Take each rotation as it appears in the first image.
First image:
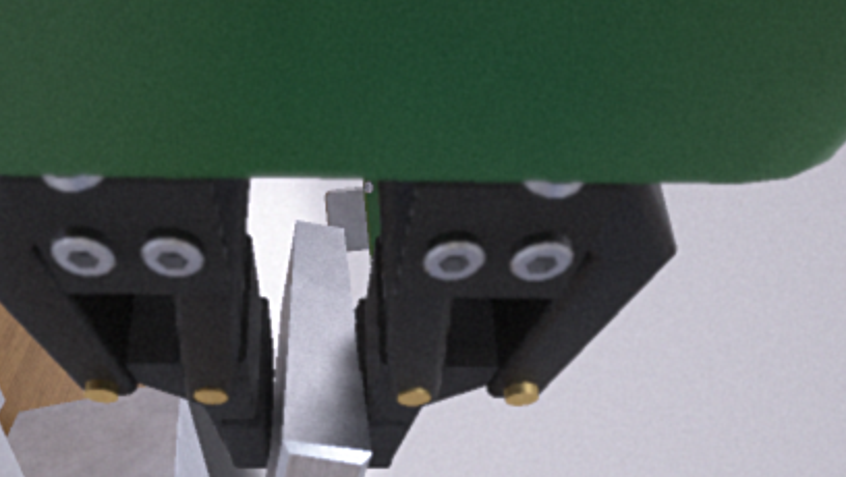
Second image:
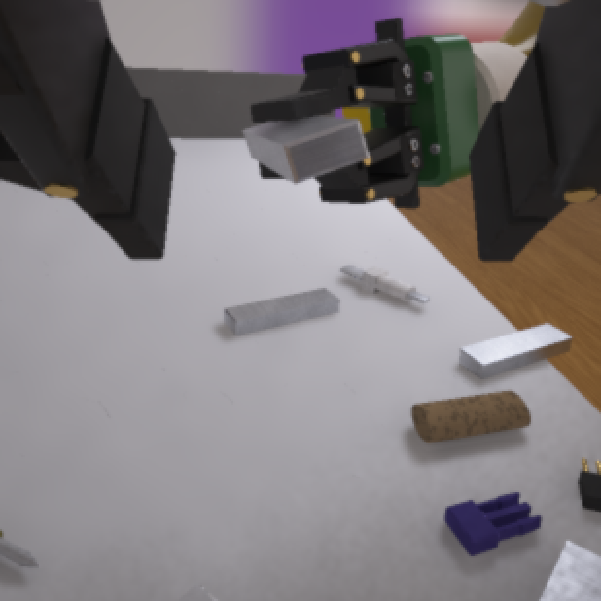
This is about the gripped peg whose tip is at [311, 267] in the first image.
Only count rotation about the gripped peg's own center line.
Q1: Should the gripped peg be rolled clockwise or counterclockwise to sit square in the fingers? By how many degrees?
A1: counterclockwise, 10 deg
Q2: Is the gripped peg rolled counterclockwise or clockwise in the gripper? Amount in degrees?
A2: clockwise, 10 deg
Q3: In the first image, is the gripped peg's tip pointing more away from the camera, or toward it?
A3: away
